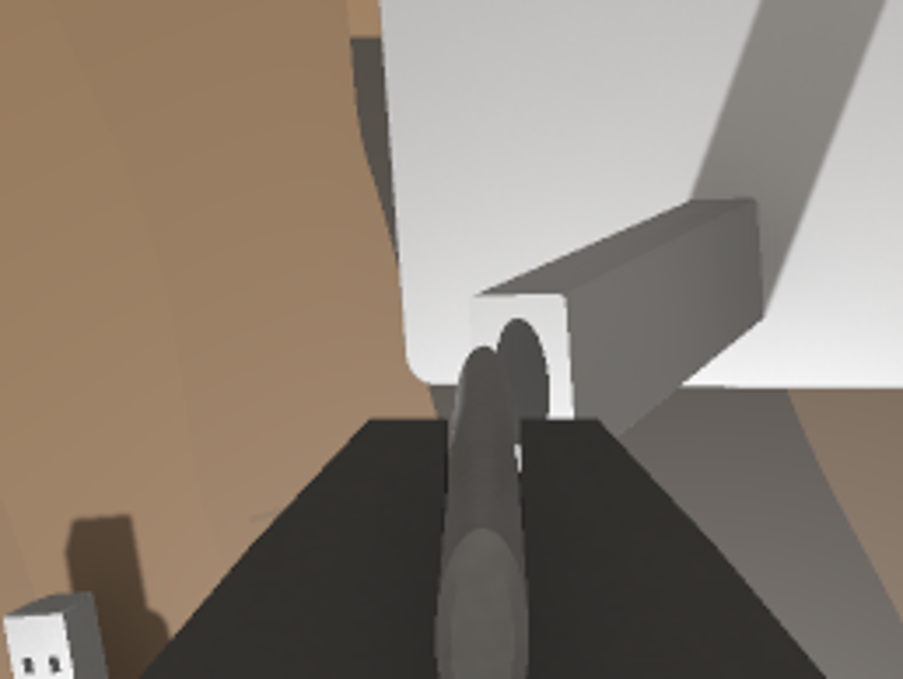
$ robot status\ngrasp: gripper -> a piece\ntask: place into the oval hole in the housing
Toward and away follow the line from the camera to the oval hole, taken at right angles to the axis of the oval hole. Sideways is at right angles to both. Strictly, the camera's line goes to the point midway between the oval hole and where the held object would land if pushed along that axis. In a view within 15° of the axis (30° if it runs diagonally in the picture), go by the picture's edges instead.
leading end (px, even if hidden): (484, 412)
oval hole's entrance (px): (522, 383)
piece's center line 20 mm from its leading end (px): (483, 506)
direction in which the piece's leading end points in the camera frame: [0.00, -0.05, 1.00]
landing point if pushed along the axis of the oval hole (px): (533, 382)
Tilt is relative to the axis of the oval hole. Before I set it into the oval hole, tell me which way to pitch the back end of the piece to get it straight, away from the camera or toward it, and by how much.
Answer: Away from the camera by 19°
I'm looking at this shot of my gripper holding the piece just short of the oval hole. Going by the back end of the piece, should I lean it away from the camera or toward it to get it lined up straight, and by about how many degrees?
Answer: Away from the camera, 19°
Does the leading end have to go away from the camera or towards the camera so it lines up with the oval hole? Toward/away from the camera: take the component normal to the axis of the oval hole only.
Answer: away
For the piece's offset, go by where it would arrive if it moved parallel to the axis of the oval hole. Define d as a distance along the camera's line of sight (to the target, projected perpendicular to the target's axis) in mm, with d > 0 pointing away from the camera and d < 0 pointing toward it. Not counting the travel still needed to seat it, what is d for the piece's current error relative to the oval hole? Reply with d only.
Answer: -0.7
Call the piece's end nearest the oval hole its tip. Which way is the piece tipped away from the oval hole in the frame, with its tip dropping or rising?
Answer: rising
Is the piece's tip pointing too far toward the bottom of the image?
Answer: No
